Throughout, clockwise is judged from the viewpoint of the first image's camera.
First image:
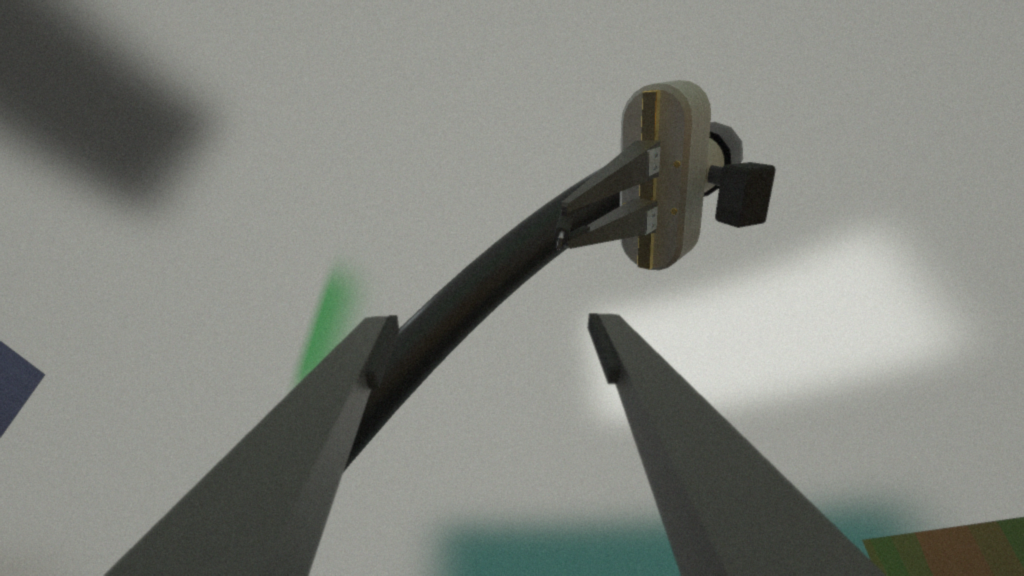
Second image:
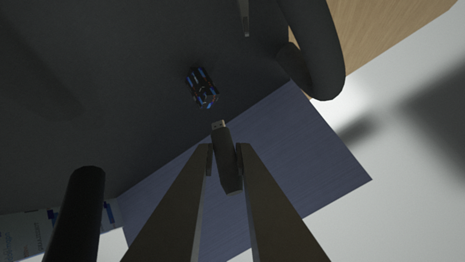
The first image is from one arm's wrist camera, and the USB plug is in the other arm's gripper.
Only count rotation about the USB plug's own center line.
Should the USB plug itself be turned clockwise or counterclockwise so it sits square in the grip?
Counterclockwise

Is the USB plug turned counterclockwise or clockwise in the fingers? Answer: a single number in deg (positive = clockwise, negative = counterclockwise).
16
